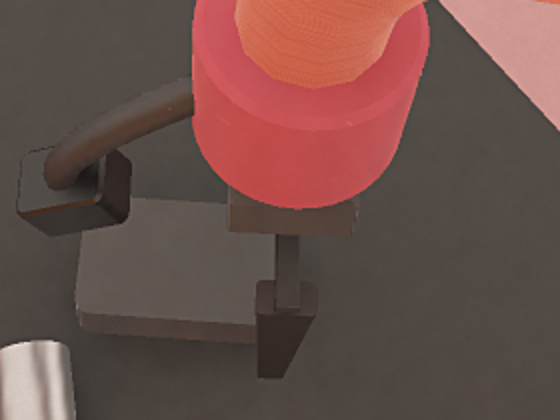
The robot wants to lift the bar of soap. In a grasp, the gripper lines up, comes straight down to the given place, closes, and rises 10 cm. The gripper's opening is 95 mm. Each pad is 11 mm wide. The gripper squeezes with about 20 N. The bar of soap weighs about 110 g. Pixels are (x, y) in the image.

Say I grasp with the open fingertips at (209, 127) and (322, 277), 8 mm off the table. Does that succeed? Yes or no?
No
